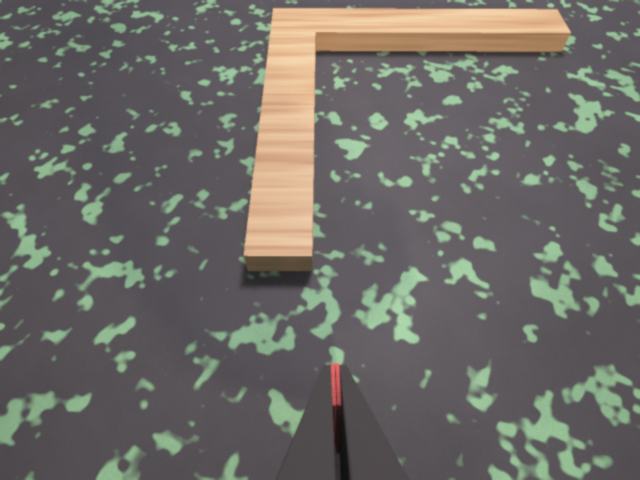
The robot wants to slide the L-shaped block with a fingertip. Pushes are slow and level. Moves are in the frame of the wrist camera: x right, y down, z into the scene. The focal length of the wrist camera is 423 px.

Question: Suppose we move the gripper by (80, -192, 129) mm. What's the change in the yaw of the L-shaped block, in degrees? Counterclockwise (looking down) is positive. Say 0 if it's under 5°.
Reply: 16

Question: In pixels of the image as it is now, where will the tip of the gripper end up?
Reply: (456, 2)

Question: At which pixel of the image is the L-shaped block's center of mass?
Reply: (363, 71)
